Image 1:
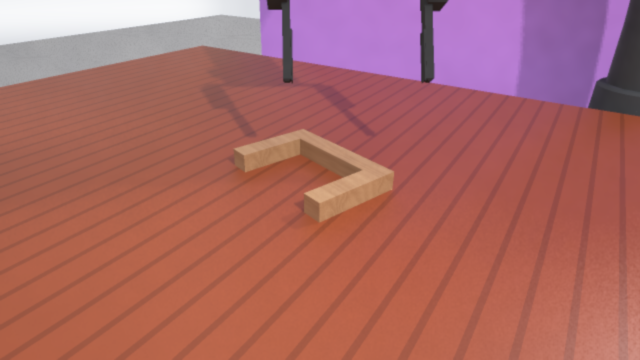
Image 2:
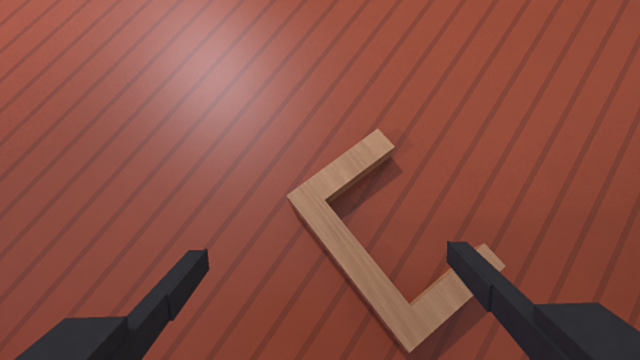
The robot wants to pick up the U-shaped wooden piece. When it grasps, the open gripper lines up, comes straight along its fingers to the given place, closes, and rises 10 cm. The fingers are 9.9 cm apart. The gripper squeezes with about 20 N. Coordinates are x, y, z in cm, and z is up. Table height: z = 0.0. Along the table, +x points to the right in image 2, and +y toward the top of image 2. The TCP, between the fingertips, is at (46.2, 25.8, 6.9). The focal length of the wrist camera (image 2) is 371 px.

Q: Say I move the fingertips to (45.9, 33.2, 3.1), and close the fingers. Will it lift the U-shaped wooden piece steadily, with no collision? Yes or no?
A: No

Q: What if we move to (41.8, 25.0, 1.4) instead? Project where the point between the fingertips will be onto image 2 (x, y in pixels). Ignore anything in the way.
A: (249, 284)

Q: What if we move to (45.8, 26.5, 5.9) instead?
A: (319, 243)

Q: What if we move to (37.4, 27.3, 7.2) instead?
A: (121, 220)

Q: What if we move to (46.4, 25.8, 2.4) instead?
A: (332, 266)

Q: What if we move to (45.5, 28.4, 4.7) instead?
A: (314, 209)

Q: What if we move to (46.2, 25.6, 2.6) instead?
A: (327, 270)

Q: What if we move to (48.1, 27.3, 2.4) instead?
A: (363, 239)

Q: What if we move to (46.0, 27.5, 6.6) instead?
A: (324, 217)
